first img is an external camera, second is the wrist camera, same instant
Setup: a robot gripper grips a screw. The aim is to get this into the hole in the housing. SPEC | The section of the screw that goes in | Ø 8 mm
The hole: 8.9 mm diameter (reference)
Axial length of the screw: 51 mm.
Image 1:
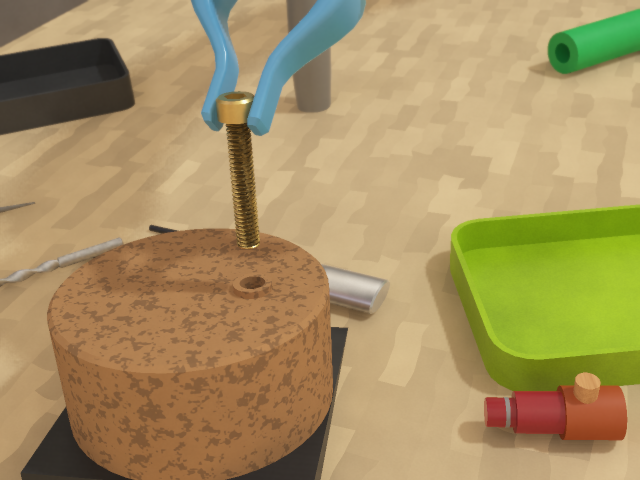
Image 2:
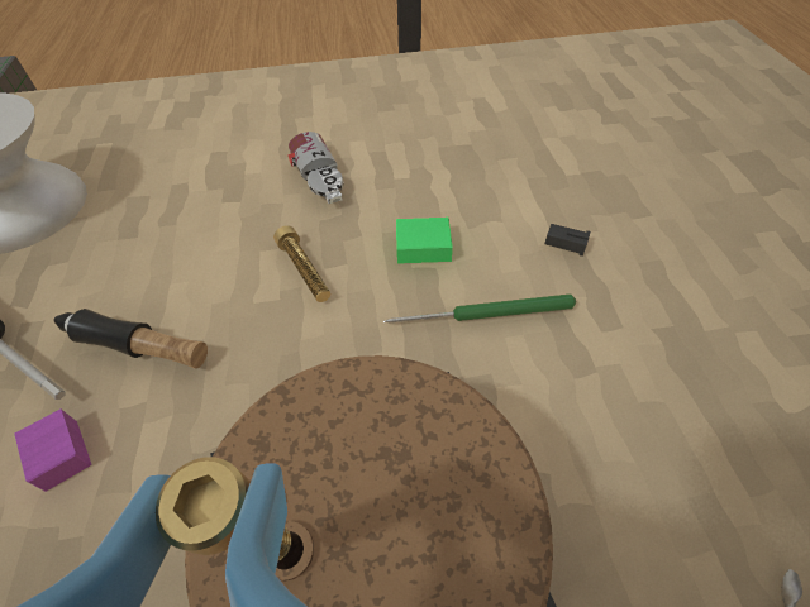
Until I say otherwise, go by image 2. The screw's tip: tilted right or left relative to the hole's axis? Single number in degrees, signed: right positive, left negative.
0
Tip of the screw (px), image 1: (248, 244)
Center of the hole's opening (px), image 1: (252, 282)
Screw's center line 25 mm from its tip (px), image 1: (242, 175)
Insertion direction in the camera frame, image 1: [0.04, 0.89, 0.45]
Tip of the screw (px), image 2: (274, 542)
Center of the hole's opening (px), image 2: (285, 549)
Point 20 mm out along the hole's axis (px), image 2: (269, 540)
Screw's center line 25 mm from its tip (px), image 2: (246, 527)
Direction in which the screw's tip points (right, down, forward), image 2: [-0.01, 0.53, 0.85]
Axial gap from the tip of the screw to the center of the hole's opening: 14.8 mm
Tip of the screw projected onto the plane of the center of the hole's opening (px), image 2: (286, 549)
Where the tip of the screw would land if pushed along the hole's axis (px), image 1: (252, 282)
